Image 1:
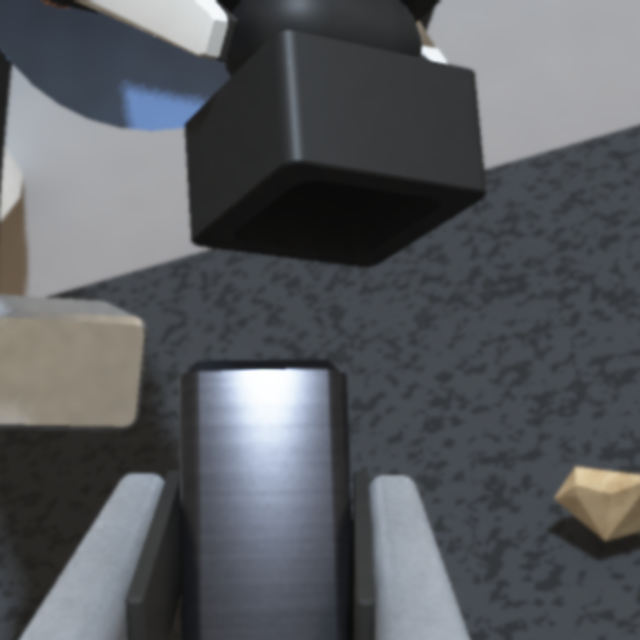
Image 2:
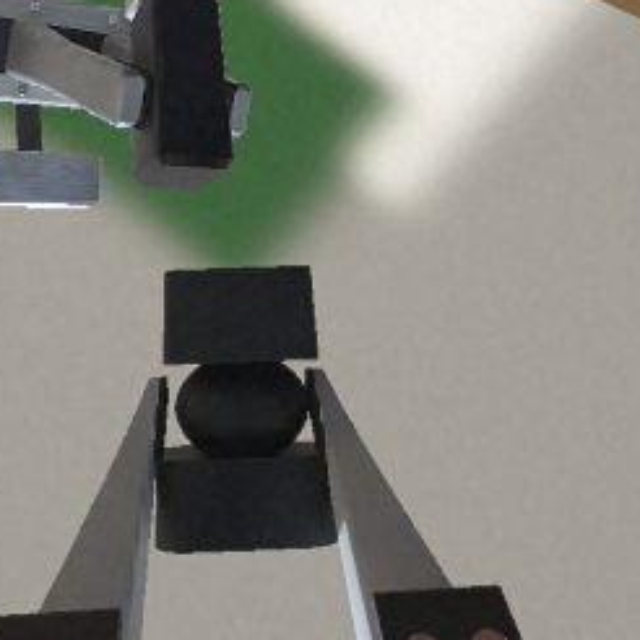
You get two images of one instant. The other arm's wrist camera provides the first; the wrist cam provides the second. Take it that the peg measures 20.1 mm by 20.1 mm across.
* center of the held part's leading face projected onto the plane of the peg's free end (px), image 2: [227, 175]
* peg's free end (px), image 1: [262, 380]
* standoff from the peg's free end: 23.2 mm
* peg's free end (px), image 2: [183, 178]
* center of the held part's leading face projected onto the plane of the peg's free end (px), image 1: [341, 388]
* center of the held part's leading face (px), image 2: [237, 276]
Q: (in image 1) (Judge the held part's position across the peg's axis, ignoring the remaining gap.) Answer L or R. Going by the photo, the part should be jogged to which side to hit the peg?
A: L
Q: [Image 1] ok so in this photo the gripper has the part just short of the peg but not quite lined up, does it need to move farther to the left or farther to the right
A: farther to the left
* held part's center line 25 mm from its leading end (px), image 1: [321, 44]
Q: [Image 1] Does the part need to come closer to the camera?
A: Yes.
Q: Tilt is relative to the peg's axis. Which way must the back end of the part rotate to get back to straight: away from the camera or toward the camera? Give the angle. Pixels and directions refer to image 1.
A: Away from the camera, 2.9°
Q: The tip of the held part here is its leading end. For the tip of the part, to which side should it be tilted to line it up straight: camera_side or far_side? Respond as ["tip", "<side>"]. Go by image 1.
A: ["tip", "camera_side"]
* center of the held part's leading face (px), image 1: [335, 220]
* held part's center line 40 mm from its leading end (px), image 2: [245, 500]
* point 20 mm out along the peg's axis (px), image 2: [187, 265]
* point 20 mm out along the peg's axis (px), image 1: [258, 231]
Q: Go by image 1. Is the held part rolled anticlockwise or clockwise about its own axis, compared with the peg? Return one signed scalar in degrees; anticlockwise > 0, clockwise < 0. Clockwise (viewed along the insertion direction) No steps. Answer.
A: 26.6
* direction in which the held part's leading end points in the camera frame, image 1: [0.07, 0.98, -0.17]
